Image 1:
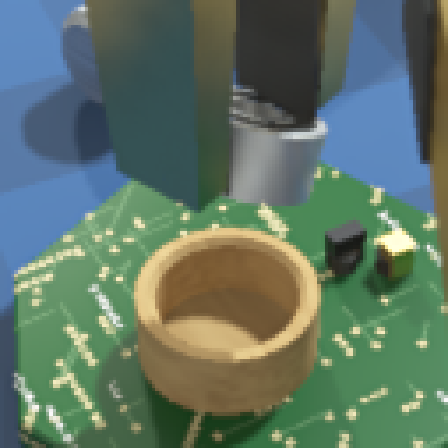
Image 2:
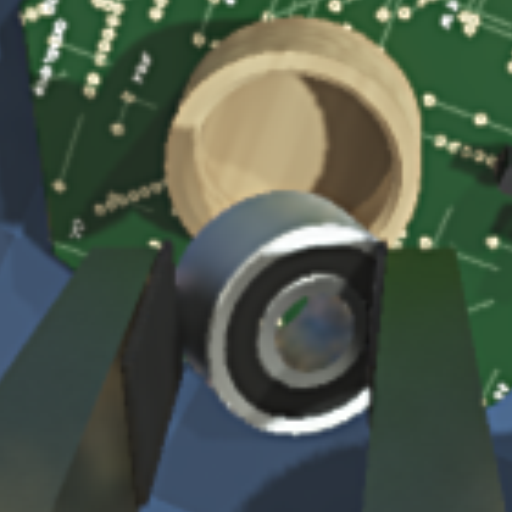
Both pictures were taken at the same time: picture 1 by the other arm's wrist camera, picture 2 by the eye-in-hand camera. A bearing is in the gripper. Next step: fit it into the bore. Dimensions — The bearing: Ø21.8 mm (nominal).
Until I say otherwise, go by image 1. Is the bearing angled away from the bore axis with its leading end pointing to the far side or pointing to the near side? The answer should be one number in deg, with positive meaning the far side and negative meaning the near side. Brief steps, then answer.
If it were straight, the bearing would be seen about 49° from end-on
It's seen about 74° from end-on
Its tail end leans 74 - 49 = 25° to the far side, so its leading end points to the near side
=> -25
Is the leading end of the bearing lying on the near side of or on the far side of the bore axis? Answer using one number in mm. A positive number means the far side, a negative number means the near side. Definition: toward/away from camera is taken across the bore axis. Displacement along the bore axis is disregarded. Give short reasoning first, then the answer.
Image 1: leading end at [237, 177], bore at [227, 291]
Image 2: leading end at [272, 292], bore at [292, 172]
Let g be the gap along the axis, d the offset away from image 1's camera, and s the offset to the right in image 1
s ≈ 1.8 mm
In image 1 it looks 16.2 mm out along the axis: 0.71 g + 0.7 d = 16.2
In image 2 it looks 12.2 mm out along the axis: 0.42 g - 0.71 d + 0.57 s = 12.2
Solving: g = 24.2 mm, d = -1.4 mm
=> -1.4
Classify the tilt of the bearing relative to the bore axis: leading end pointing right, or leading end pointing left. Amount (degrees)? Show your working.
Leading end at [237, 177]
10 mm back along its center line: [254, 112]
If it were straight, that would be at [237, 124]
The difference has a component of 17.8 px right
At about 6.96 px/mm, that's 17.8 / 6.96 = 2.6 mm
Its tail end leans asin(2.6 / 10) = 15° that way, so its leading end points left
=> left, 15°
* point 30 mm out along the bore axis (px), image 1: [224, 140]
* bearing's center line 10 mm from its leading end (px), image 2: [312, 331]
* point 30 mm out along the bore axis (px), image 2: [267, 298]
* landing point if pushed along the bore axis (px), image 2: [292, 191]
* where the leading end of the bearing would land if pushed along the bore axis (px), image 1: [238, 298]
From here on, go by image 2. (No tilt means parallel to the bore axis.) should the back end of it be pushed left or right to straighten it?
left
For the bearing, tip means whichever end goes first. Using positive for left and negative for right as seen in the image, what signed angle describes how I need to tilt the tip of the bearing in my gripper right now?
-27°
